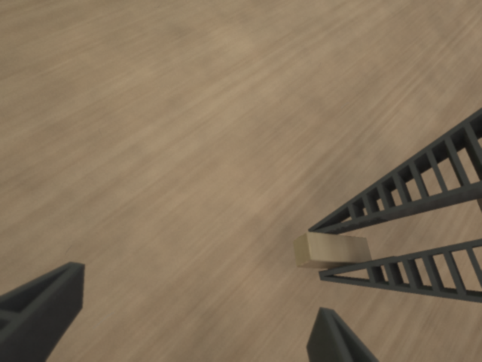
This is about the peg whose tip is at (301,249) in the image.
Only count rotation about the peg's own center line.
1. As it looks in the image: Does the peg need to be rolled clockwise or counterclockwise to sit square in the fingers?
Clockwise

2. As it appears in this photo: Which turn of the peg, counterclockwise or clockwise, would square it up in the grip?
Clockwise

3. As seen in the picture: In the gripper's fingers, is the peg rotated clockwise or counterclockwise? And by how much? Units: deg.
Counterclockwise, 6°
